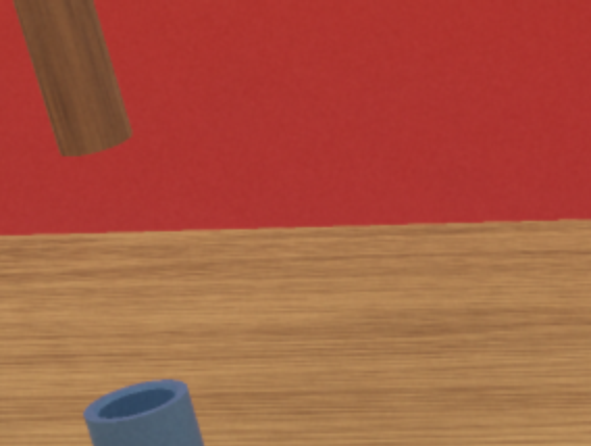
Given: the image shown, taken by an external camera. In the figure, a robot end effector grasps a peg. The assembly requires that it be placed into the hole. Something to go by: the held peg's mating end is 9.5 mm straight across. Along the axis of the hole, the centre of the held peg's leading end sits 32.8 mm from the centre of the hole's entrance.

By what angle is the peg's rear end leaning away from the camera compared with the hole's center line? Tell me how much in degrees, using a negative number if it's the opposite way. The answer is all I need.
0

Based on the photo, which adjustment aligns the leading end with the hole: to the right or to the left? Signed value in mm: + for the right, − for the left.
-4

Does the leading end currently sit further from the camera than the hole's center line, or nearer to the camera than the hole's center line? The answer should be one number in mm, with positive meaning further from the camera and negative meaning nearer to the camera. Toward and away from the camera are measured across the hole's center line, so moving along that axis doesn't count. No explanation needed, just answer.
4

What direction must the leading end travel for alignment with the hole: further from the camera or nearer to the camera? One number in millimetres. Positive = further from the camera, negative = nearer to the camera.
-4
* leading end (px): (96, 143)
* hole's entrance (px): (135, 400)
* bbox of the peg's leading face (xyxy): [59, 129, 132, 156]
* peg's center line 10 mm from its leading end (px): (73, 67)
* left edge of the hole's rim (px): (97, 411)
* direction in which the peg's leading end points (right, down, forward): [0.23, 0.89, 0.40]
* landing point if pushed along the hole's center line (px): (165, 382)
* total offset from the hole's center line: 6 mm
